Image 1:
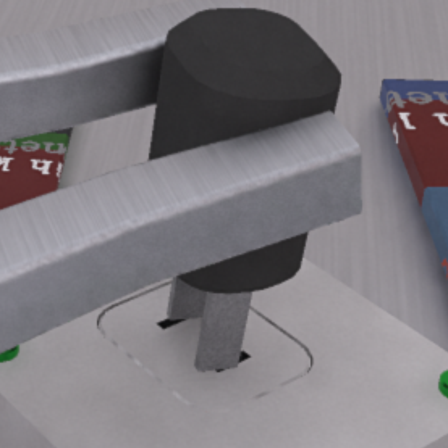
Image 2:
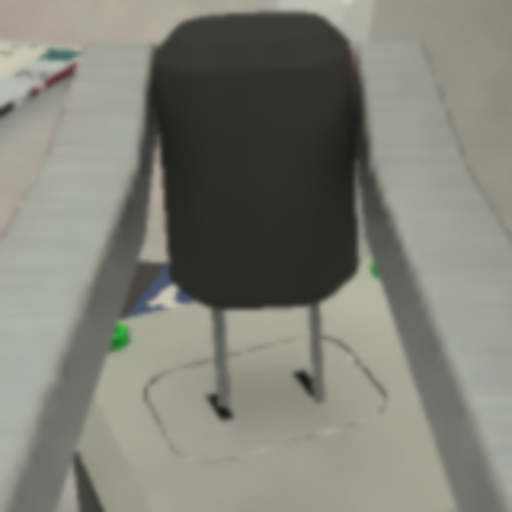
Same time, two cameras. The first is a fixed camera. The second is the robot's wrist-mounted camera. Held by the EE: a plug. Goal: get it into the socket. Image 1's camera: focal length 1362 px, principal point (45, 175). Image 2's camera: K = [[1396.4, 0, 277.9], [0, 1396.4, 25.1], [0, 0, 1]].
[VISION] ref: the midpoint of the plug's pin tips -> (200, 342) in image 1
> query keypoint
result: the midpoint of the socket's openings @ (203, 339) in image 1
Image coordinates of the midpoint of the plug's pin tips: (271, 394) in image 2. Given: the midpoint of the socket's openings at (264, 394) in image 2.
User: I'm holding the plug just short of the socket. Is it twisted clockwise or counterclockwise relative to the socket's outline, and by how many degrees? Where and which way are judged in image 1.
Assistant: Clockwise, 21 degrees.

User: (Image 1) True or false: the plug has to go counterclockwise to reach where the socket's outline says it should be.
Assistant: True.

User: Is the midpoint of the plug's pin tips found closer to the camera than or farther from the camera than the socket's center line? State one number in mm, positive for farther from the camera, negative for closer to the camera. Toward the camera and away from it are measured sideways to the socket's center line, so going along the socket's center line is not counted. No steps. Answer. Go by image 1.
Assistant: -1.2

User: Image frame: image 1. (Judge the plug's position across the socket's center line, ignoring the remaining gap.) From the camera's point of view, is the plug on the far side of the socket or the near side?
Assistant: The near side

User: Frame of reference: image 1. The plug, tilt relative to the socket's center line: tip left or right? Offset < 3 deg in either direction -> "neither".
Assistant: left

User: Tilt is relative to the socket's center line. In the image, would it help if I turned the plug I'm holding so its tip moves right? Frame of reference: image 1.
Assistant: Yes
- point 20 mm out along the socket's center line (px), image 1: (213, 230)
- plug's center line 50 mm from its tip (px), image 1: (254, 45)
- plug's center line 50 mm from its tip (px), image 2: (251, 35)
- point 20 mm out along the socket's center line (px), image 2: (253, 262)
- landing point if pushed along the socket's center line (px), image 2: (271, 397)
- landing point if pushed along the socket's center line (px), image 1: (200, 344)
